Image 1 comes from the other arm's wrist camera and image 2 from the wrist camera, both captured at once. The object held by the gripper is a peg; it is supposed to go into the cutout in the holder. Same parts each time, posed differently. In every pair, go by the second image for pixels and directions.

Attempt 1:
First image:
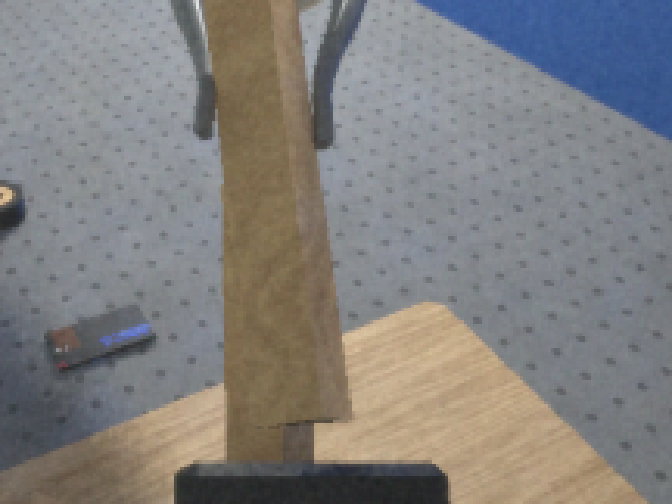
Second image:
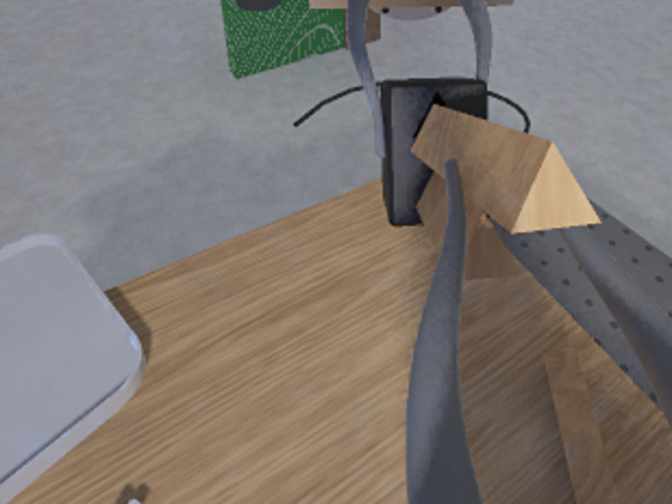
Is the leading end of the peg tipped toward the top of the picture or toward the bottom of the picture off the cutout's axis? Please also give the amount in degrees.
0°
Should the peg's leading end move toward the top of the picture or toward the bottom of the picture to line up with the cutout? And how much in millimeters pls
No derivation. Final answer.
4.6 mm up
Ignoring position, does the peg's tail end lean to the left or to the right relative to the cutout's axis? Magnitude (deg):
5° right
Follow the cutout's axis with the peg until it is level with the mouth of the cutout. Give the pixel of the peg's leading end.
(432, 131)

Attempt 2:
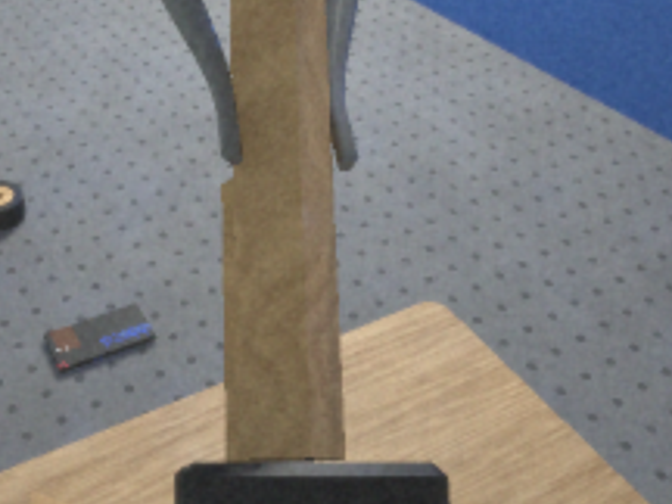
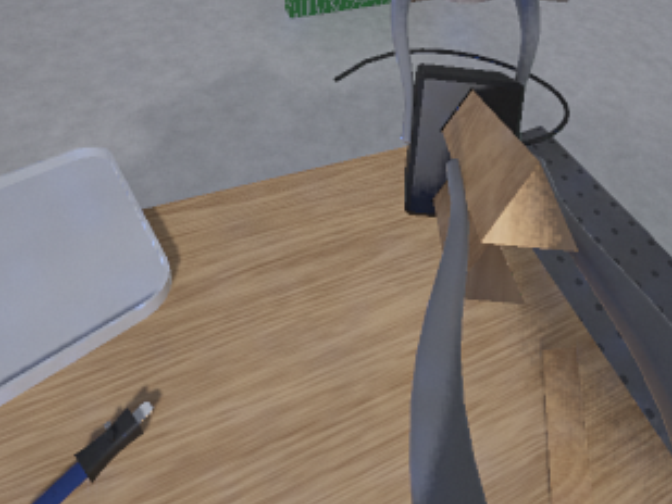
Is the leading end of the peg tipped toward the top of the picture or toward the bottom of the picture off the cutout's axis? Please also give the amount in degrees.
0°
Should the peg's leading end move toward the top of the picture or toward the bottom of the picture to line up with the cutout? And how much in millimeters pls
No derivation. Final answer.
0.1 mm up
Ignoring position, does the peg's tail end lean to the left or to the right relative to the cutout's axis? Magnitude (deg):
0°
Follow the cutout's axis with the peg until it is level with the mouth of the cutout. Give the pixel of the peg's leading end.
(468, 118)

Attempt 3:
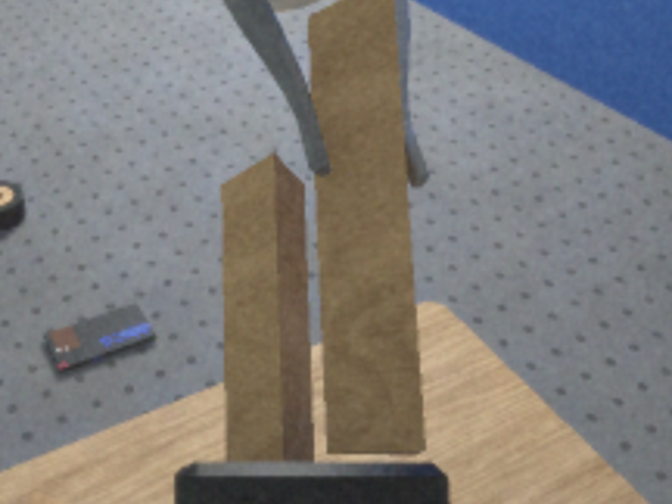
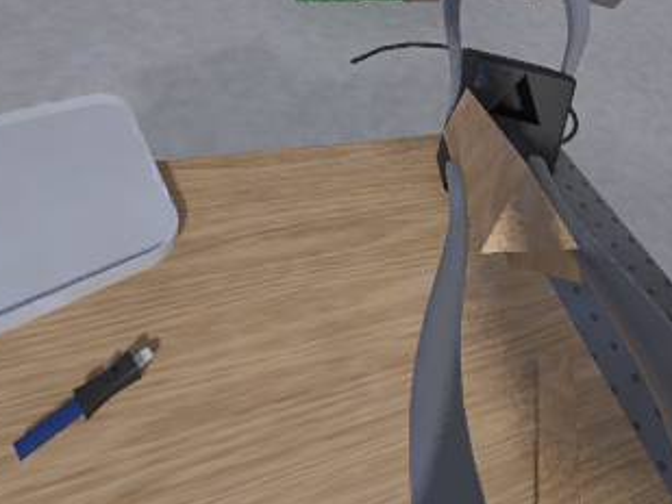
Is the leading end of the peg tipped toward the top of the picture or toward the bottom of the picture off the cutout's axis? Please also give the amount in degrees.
1° up
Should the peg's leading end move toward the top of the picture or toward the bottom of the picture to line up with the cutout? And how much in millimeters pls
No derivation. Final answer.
4.7 mm up
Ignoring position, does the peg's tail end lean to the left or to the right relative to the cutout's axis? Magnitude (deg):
0°
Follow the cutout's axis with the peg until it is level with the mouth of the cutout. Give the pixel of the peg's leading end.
(466, 115)
